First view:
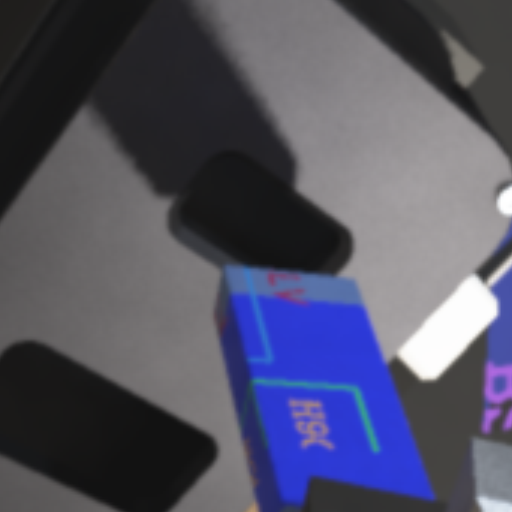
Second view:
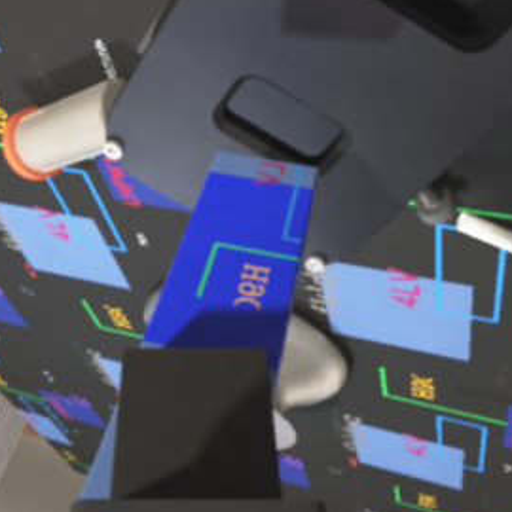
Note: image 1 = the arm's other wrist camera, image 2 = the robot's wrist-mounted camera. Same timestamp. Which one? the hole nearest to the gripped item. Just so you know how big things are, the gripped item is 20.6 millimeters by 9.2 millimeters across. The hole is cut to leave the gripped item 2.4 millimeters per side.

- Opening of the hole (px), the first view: [262, 234]
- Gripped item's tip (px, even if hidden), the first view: [284, 295]
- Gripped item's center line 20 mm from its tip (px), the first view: [308, 377]
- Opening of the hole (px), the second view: [281, 129]
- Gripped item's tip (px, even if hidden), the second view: [266, 175]
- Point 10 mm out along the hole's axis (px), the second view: [275, 157]
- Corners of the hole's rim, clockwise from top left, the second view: [248, 77], [348, 137], [312, 177], [216, 121]
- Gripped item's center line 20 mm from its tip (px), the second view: [247, 239]
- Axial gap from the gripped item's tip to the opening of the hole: 17.1 mm
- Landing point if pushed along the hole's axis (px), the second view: [277, 127]
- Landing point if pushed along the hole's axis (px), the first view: [268, 237]
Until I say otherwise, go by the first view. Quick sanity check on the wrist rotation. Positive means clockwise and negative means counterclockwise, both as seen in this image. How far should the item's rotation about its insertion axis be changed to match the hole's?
28°
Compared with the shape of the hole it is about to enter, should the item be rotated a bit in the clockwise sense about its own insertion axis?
Yes
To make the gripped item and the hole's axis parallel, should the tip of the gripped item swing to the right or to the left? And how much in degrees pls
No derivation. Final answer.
0°
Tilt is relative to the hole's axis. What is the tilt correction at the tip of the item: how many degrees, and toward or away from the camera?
3° away from the camera
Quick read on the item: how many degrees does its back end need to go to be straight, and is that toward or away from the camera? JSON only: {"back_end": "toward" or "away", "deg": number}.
{"back_end": "toward", "deg": 3}
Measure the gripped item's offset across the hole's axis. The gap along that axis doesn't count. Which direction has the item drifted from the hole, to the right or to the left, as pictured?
It has drifted to the right.
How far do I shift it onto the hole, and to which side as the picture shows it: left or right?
0.7 mm to the left
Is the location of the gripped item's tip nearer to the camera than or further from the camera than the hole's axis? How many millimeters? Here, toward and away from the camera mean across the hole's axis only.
0.8 mm further
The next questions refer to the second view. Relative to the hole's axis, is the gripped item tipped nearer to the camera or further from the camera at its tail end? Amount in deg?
3° nearer
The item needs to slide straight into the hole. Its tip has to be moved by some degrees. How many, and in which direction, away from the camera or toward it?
3 degrees, toward the camera.
